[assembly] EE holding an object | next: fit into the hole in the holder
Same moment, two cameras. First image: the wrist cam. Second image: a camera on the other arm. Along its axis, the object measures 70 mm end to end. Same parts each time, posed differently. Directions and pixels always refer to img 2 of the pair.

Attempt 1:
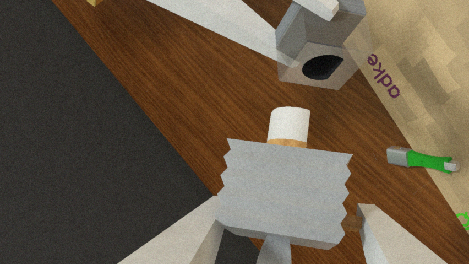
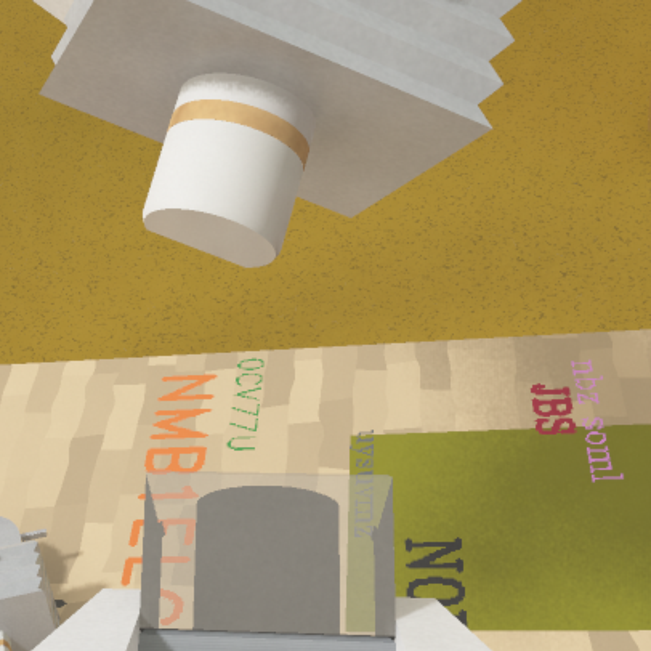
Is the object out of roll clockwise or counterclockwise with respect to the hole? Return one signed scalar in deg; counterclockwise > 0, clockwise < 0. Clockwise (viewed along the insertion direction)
23

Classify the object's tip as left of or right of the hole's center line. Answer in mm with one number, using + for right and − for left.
-7.2

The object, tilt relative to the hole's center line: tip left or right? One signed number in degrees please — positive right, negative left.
-14

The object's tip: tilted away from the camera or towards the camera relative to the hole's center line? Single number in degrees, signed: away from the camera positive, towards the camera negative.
7

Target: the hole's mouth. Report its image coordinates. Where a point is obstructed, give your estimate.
(267, 506)

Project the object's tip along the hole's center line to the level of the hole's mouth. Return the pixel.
(202, 460)

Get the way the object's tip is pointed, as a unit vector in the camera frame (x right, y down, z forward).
[-0.29, 0.93, -0.21]

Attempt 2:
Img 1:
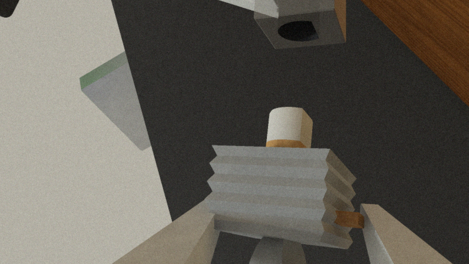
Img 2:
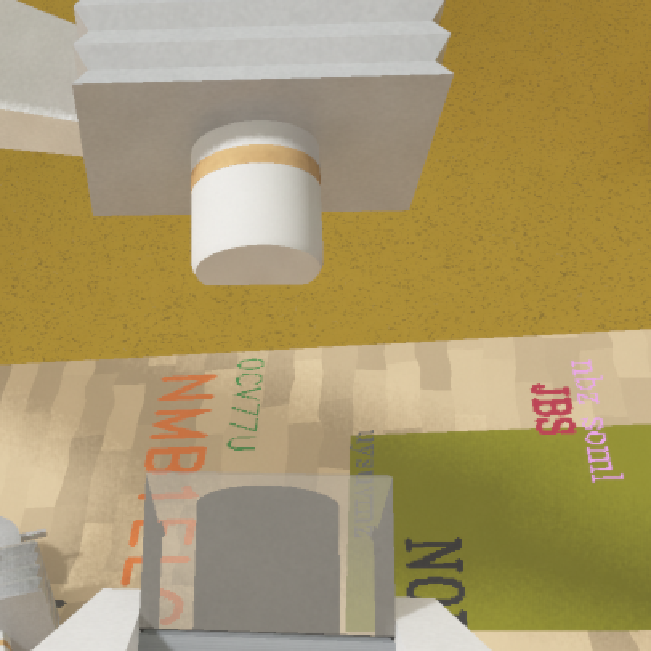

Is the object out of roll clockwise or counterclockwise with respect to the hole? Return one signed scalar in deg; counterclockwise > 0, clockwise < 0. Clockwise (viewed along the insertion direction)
3

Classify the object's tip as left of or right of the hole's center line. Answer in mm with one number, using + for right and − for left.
-1.5

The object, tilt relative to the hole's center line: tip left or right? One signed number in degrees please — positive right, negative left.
2

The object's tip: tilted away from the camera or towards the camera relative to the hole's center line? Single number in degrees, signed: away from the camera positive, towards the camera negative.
3

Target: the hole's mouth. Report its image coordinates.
(267, 506)

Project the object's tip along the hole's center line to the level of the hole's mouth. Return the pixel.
(254, 503)

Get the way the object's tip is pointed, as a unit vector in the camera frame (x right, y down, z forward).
[-0.02, 0.95, -0.31]

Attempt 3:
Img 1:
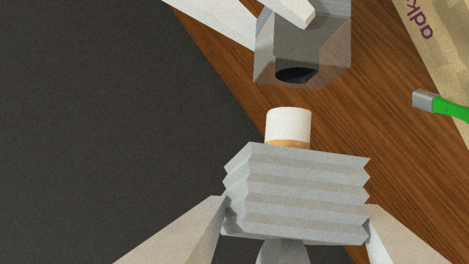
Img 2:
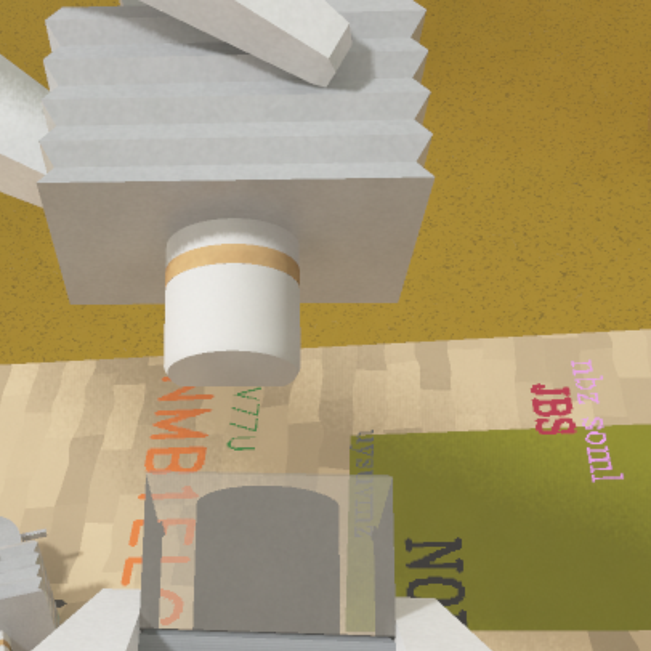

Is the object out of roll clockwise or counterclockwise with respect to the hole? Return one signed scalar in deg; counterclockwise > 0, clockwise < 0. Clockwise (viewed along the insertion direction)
1

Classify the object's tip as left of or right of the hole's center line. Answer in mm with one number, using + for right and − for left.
-4.4

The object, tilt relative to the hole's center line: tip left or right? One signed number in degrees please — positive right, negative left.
1

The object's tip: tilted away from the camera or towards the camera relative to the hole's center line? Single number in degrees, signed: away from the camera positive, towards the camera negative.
2

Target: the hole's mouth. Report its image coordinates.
(267, 506)

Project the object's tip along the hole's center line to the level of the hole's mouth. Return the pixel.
(229, 497)

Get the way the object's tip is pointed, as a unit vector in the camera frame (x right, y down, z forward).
[-0.04, 0.95, -0.32]

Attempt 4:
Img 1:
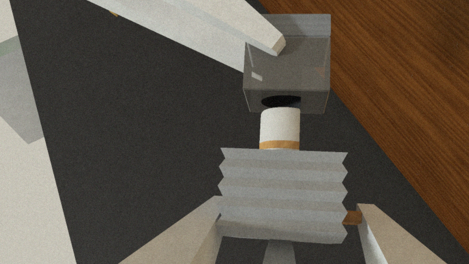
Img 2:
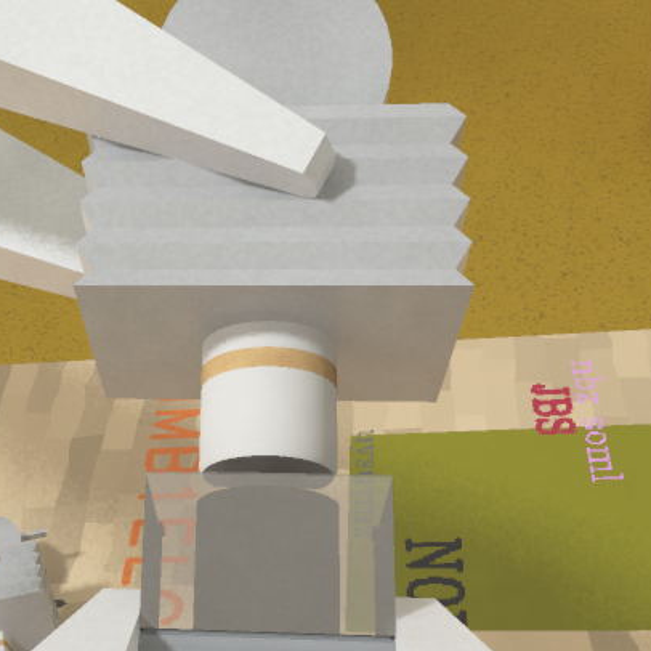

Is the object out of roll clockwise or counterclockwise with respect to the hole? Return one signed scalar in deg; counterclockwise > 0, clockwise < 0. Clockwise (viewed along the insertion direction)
0

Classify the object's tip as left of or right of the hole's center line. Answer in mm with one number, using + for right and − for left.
0.0

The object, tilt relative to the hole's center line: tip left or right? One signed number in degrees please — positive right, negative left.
0

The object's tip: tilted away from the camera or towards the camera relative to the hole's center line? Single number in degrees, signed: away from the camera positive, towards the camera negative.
0

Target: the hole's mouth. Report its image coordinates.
(267, 506)

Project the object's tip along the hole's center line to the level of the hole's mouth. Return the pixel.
(267, 506)

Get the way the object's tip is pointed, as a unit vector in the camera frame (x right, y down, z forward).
[-0.06, 0.93, -0.36]

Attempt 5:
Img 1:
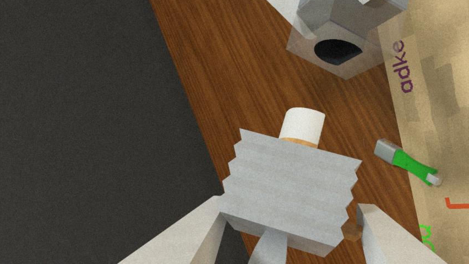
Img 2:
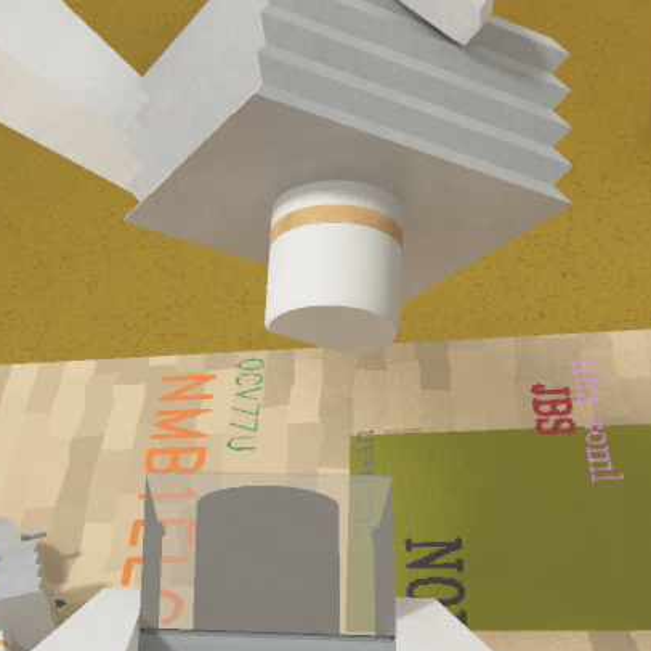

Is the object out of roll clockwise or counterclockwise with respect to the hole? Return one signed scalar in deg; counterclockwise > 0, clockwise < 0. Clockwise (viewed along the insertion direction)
30

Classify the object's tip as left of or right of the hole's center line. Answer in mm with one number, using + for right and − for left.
7.5

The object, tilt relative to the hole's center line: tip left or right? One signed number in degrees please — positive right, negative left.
-3

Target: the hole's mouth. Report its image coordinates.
(267, 506)

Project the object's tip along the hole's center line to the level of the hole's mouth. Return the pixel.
(332, 507)

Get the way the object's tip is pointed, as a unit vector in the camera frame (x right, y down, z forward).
[-0.11, 0.93, -0.35]

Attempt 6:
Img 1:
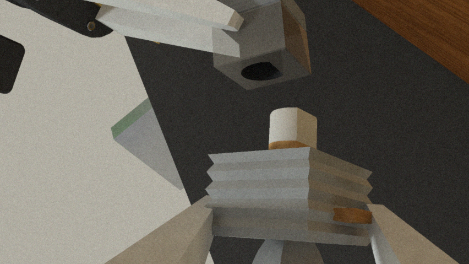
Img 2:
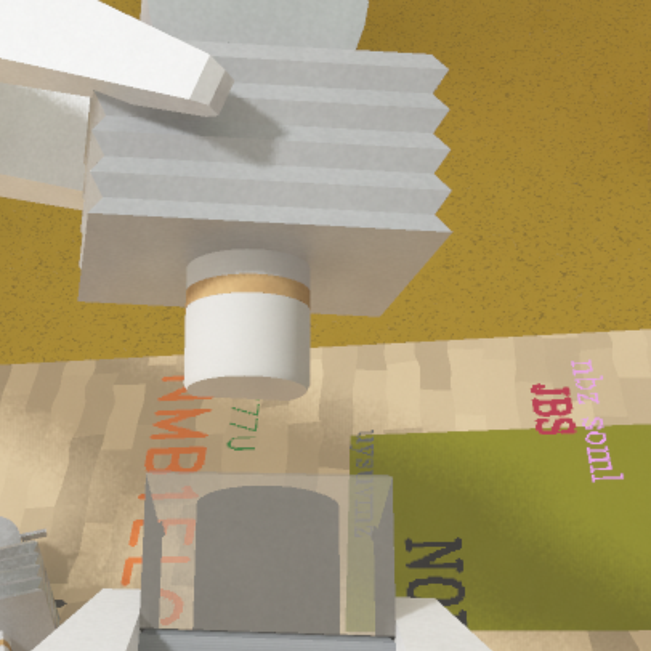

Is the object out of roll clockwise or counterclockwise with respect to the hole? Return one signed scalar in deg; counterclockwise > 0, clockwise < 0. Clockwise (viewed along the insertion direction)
10

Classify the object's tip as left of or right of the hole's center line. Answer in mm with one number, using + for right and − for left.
-2.8

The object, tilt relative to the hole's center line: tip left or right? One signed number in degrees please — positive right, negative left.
0

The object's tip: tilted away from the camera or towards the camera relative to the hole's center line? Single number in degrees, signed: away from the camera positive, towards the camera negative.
8

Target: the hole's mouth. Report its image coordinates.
(267, 506)

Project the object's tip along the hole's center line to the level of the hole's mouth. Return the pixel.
(243, 531)

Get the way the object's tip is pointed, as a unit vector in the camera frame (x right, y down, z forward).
[-0.04, 0.97, -0.23]
